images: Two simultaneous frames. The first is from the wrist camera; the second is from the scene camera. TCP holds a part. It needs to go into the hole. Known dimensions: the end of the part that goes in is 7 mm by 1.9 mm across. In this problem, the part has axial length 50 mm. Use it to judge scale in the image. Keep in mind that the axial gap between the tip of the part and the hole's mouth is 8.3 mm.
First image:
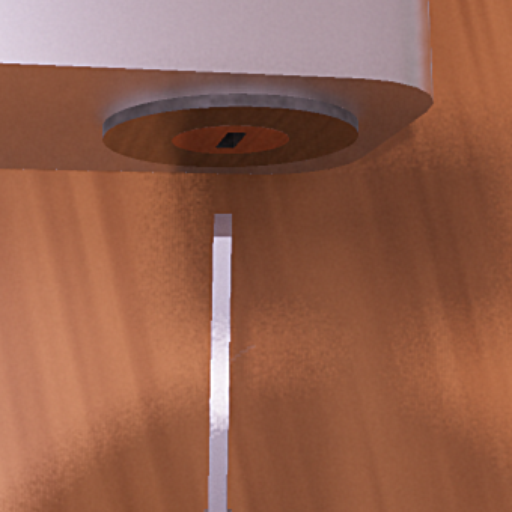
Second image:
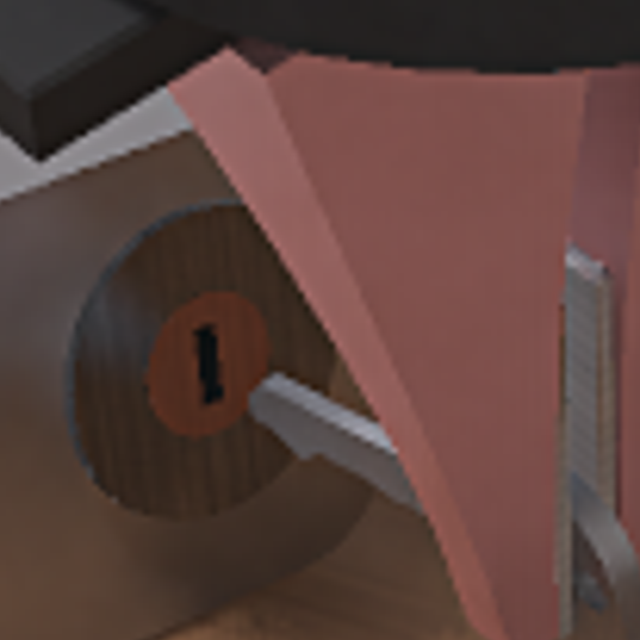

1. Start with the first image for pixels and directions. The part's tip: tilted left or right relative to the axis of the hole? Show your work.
Tip at [223, 215]
30 mm back along its center line: [218, 493]
If it were straight, that would be at [228, 493]
The difference has a component of 10.6 px left
At about 9.42 px/mm, that's 10.6 / 9.42 = 1.1 mm
Its back end leans asin(1.1 / 30) = 2° that way, so its tip points right
Answer: Right

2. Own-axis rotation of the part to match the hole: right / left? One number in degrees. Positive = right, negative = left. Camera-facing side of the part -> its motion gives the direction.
+12

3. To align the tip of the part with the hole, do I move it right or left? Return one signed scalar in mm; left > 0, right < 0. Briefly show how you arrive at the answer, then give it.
Tip at [223, 215], hole at [230, 140]
Gap along the axis ≈ 8.3 mm
Pushed straight in, it lands at [221, 141]
Its miss has a component of 8.9 px left
Scale that way ≈ 9.01 px/mm
Offset = 8.9 / 9.01 = 1.0 mm
Answer: -1.0

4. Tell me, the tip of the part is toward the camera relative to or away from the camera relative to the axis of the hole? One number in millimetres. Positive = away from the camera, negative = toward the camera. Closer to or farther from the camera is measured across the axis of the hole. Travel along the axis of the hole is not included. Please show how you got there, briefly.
The first image: tip at [223, 215], hole at [230, 140]
The second image: tip at [259, 402], hole at [208, 364]
Let g be the gap along the axis, d the offset away from the first image's camera, and s the offset to the right in the first image
s ≈ -1.0 mm
In the first image it looks 8.2 mm out along the axis: 0.97 g + 0.24 d = 8.2
In the second image it looks 1.1 mm across the axis (down is positive): 0.63 d - 0.78 s = 1.1
Solving: g = 8.3 mm, d = 0.5 mm
Answer: +0.5
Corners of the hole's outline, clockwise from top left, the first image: [227, 131], [247, 132], [233, 148], [214, 147]
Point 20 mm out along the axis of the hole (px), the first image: [234, 320]
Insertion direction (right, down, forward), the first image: [-0.02, -0.99, 0.15]
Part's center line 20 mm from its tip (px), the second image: [399, 474]
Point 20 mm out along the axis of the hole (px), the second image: [350, 430]
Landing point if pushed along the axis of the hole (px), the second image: [201, 375]

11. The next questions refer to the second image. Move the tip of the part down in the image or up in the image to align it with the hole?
Up
